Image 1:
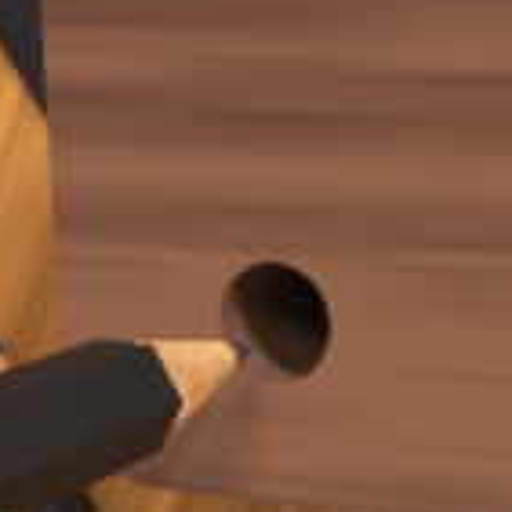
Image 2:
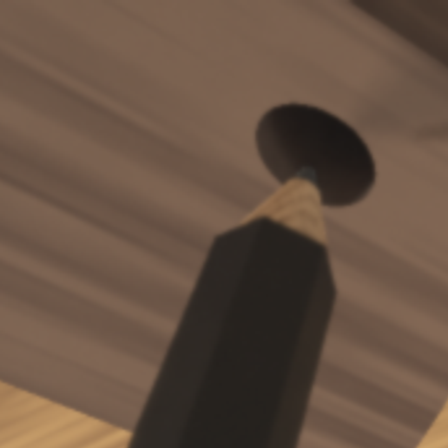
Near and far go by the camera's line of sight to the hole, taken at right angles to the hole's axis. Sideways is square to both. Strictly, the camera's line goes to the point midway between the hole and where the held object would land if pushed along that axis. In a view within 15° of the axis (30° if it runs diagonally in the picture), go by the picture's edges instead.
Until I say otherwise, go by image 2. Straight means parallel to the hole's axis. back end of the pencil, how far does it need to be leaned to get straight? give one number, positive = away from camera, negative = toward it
+4.1°
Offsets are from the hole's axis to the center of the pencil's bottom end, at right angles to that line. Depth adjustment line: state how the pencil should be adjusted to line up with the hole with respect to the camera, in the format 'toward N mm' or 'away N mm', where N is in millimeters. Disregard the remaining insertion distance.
away 1 mm
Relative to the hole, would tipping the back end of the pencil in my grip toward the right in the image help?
No
